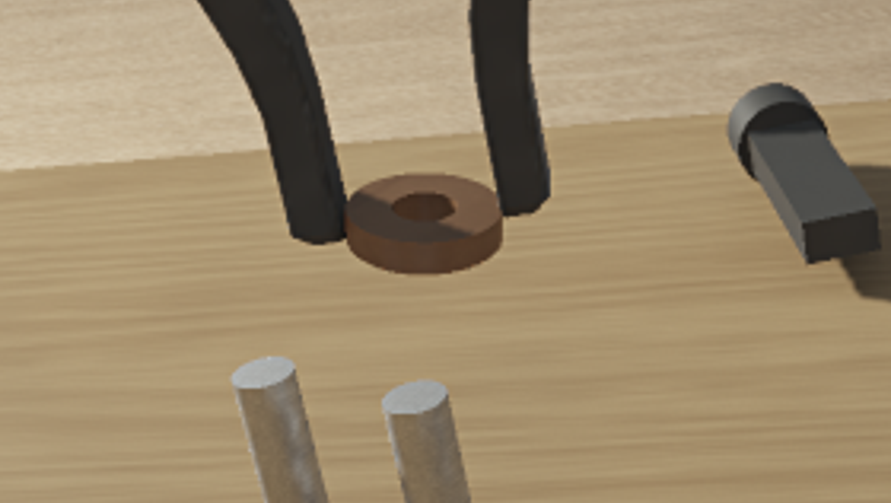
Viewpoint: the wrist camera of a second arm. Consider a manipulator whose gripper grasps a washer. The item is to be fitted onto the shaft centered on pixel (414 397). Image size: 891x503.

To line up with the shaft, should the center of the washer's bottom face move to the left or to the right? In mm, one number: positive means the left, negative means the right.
5.2

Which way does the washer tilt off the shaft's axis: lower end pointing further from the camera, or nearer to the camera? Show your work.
Lower end at [425, 239]
10 mm back along its center line: [424, 168]
If it were straight, that would be at [409, 168]
The difference has a component of 2.1 px nearer to the camera
At about 3.03 px/mm, that's 2.1 / 3.03 = 0.7 mm
Its upper end leans asin(0.7 / 10) = 4° that way, so its lower end points further from the camera
Answer: Further

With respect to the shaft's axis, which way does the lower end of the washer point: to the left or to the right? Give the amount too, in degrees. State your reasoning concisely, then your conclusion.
Lower end at [425, 239]
10 mm back along its center line: [424, 168]
If it were straight, that would be at [409, 168]
The difference has a component of 14.5 px to the right
At about 8.1 px/mm, that's 14.5 / 8.1 = 1.8 mm
Its upper end leans asin(1.8 / 10) = 10° that way, so its lower end points to the left
Answer: Left, 10°

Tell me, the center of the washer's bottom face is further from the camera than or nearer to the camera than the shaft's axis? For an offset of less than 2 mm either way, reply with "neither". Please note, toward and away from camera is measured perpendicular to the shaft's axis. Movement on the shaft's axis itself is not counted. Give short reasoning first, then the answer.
Lower end at [425, 239], shaft at [414, 397]
Gap along the axis ≈ 2.4 mm
Pushed straight on, it lands at [428, 256]
Its miss has a component of 133.7 px further from the camera
Scale that way ≈ 3.71 px/mm
Offset = 133.7 / 3.71 = 36.0 mm
Answer: Further

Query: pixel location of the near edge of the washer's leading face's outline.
[432, 276]

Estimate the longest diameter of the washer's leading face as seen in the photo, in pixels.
156 px

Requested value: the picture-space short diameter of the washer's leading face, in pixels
71 px

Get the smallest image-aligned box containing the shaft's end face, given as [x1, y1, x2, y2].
[382, 380, 447, 414]

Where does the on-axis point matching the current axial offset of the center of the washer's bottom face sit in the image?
[410, 378]
